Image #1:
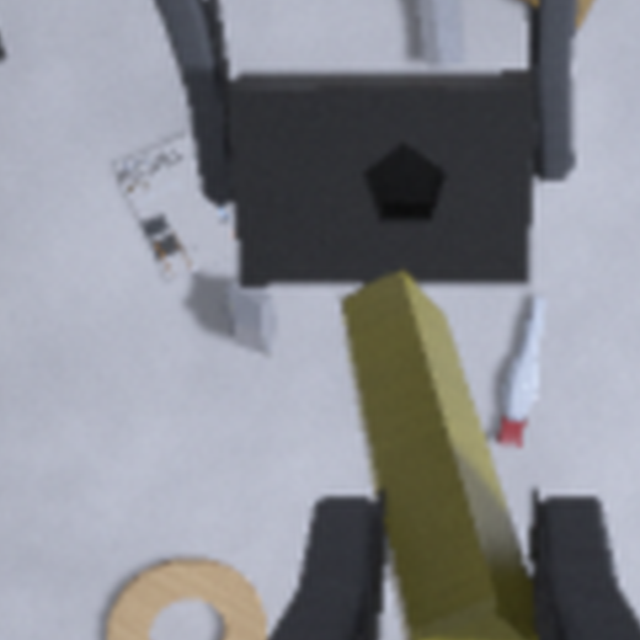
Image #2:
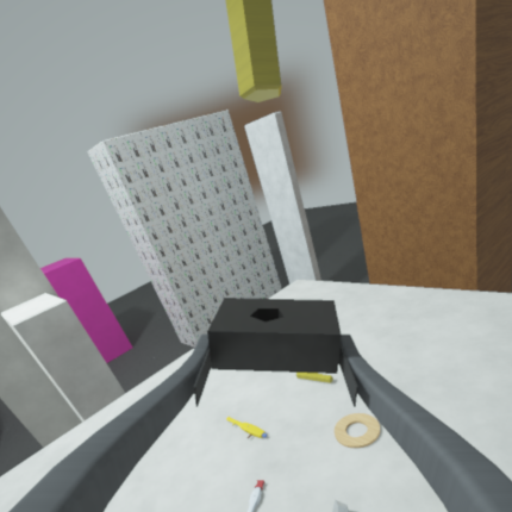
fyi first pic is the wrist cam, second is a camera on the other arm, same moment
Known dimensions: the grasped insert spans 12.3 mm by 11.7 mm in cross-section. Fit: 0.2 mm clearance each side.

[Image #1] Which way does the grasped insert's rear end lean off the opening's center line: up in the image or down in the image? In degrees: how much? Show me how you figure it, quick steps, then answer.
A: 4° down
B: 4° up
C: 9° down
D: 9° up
Leading end at (388, 318)
50 mm back along its center line: (453, 574)
If it were straight, that would be at (366, 495)
The difference has a component of 84.1 px down in the image
At about 10.56 px/mm, that's 84.1 / 10.56 = 8.0 mm
Its rear end leans asin(8.0 / 50) = 9° that way, so its leading end points up in the image
So: C
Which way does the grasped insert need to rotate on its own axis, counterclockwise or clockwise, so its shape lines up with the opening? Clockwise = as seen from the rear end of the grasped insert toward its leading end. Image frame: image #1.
Counterclockwise
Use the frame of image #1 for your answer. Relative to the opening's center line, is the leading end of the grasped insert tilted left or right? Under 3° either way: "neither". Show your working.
Leading end at (388, 318)
50 mm back along its center line: (453, 574)
If it were straight, that would be at (366, 495)
The difference has a component of 86.7 px right
At about 11.66 px/mm, that's 86.7 / 11.66 = 7.4 mm
Its rear end leans asin(7.4 / 50) = 9° that way, so its leading end points left
So: Left
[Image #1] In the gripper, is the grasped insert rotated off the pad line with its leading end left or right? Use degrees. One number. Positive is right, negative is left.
-8
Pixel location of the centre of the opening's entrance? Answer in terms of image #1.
(404, 186)
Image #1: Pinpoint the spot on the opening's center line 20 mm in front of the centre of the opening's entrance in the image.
(400, 218)
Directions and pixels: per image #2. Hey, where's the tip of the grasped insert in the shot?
(263, 95)
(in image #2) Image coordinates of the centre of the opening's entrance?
(267, 314)
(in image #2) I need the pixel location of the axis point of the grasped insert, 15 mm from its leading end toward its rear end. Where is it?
(254, 28)
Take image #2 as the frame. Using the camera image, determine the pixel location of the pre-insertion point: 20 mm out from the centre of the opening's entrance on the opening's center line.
(266, 261)
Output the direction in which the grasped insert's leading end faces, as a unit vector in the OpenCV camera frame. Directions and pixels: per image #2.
[0.14, 0.93, 0.34]
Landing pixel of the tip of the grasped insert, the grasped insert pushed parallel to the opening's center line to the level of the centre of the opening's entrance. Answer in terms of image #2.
(267, 314)
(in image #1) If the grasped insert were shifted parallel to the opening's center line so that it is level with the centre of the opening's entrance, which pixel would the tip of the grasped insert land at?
(404, 187)
